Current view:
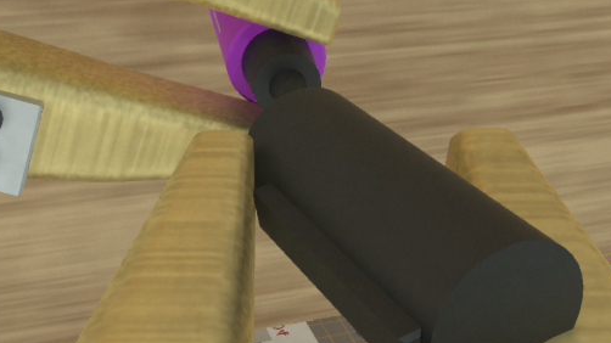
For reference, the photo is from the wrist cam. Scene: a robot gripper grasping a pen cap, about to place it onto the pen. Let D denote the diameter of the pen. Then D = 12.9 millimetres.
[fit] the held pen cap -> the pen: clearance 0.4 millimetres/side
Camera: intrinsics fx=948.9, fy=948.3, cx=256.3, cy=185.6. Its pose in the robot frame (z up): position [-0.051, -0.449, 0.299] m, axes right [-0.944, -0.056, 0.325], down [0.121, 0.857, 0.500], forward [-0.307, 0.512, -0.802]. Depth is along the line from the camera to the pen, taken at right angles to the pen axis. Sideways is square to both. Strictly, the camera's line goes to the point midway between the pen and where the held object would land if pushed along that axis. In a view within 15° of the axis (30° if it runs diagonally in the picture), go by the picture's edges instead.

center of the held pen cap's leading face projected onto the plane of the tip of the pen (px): (268, 68)

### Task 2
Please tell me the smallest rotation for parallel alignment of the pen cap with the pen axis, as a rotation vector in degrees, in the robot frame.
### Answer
[-2, 16, 1]
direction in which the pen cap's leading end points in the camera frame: [-0.41, -0.40, 0.82]

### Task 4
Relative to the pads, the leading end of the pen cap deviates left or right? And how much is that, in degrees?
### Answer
left, 25 degrees

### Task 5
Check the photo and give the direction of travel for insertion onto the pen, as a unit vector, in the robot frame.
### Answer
[-0.20, 0.06, -0.98]
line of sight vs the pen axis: 25 degrees

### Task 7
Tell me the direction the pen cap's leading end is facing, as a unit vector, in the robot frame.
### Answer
[0.08, 0.10, -0.99]
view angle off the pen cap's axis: 35 degrees
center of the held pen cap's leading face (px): (301, 149)

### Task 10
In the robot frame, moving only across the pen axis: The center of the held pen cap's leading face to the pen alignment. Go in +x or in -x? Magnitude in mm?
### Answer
-x, 4.5 mm
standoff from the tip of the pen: 29.8 mm
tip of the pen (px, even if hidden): (295, 104)
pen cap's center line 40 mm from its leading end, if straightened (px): (376, 332)
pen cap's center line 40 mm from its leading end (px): (486, 303)

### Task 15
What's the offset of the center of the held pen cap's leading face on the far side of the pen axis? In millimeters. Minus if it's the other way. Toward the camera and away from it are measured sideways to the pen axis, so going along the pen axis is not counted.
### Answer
-7.7

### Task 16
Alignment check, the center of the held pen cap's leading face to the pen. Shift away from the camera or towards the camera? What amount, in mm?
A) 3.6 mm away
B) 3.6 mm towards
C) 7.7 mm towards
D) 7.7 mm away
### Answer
D
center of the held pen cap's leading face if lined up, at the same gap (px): (332, 190)

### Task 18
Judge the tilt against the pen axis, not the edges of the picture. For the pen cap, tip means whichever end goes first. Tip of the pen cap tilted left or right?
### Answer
Left

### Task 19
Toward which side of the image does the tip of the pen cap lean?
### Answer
Left
